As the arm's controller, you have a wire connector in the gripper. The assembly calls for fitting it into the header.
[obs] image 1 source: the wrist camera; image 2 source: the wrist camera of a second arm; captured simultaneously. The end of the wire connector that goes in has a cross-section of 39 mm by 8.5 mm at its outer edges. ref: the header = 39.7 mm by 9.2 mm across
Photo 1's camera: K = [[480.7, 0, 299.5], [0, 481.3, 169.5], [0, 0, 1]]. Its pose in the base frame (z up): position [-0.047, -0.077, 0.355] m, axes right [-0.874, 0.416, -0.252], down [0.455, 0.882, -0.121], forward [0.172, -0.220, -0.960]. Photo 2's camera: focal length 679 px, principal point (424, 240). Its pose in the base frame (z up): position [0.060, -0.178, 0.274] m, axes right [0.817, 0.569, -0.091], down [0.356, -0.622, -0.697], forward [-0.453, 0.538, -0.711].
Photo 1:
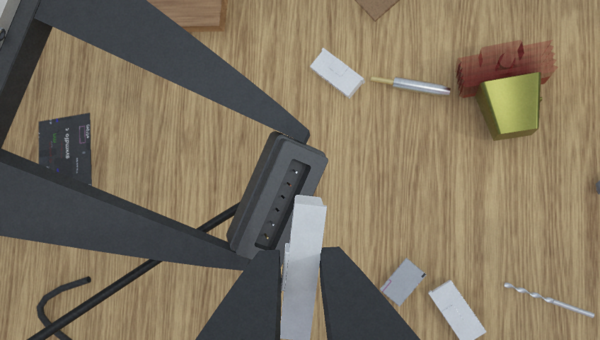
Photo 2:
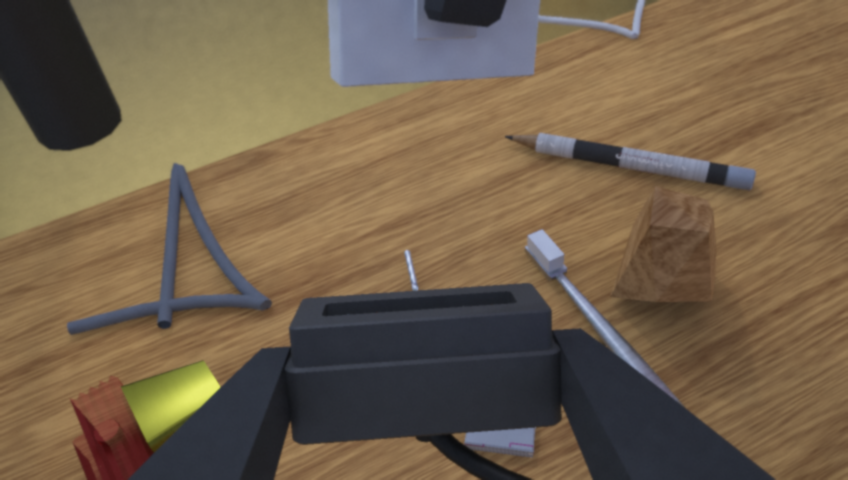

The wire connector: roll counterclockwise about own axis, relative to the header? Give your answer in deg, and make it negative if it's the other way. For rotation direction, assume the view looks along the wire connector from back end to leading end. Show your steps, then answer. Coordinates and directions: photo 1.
Across its leading end, its midline runs from (288, 253) to (314, 256)
Matched to the header, that would run from (289, 249) to (313, 260)
So it's rolled about 18° counterclockwise
So: +18

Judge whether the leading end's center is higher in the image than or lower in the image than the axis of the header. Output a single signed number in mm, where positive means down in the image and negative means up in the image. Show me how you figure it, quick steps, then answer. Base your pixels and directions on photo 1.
Leading end at (301, 254), header at (282, 206)
Gap along the axis ≈ 45.4 mm
Pushed straight in, it lands at (272, 217)
Its miss has a component of 10.1 px down in the image
Scale that way ≈ 2.35 px/mm
Offset = 10.1 / 2.35 = 4.3 mm
So: +4.3

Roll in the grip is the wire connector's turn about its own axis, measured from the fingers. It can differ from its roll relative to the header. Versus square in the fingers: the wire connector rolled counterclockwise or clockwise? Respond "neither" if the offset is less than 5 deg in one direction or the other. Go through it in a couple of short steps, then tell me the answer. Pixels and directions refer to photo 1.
Across its leading end, its midline runs from (288, 253) to (314, 256)
Square in the fingers, that would run from (288, 255) to (314, 254)
So it's rolled about 9° clockwise
So: clockwise

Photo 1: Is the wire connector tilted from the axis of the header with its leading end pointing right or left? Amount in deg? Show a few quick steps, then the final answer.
Leading end at (301, 254)
10 mm back along its center line: (301, 265)
If it were straight, that would be at (309, 266)
The difference has a component of 7.7 px left
At about 3.2 px/mm, that's 7.7 / 3.2 = 2.4 mm
Its back end leans asin(2.4 / 10) = 14° that way, so its leading end points right
So: right, 14 deg

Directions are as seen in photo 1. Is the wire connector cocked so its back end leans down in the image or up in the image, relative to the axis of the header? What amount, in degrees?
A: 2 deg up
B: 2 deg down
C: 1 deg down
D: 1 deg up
A

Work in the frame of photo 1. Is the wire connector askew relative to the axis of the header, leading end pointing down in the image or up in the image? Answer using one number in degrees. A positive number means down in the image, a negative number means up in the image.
+2
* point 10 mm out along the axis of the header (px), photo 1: (288, 212)
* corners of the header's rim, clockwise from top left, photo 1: (292, 158), (311, 166), (273, 253), (253, 246)
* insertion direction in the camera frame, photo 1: [-0.26, -0.17, 0.95]
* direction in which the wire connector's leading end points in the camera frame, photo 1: [-0.02, -0.14, 0.99]
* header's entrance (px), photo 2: (419, 303)
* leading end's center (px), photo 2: (434, 77)
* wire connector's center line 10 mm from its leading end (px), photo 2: (436, 22)
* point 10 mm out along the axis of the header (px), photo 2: (416, 256)
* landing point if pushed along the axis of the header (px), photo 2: (447, 304)

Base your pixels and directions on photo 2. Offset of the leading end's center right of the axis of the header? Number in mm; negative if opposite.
+5.7
